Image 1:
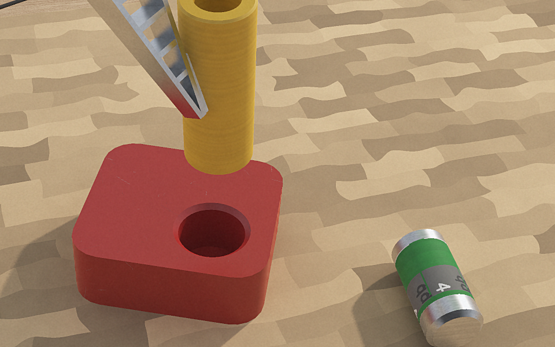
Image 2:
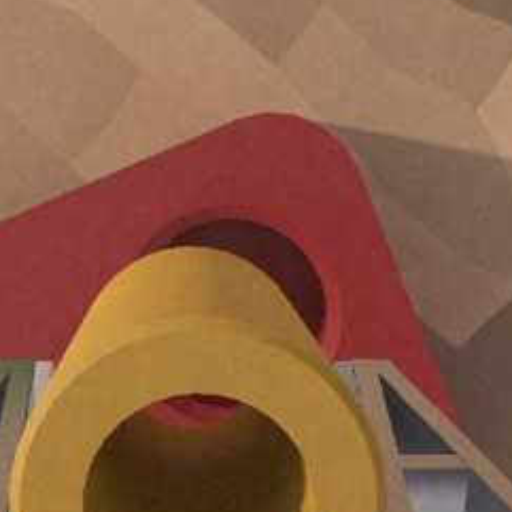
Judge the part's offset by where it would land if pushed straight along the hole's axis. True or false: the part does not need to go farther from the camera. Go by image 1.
True
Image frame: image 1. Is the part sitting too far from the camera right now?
Yes
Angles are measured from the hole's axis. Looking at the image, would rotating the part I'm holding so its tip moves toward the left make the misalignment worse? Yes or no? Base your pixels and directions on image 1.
No
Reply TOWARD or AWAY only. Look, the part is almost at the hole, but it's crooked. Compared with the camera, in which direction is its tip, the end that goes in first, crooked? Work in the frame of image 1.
AWAY
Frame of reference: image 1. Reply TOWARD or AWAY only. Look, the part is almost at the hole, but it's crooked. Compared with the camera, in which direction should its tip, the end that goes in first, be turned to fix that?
TOWARD
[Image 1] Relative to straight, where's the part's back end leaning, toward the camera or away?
It's leaning toward the camera.
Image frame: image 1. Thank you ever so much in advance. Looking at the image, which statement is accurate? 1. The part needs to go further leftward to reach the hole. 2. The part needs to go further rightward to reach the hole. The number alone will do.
1
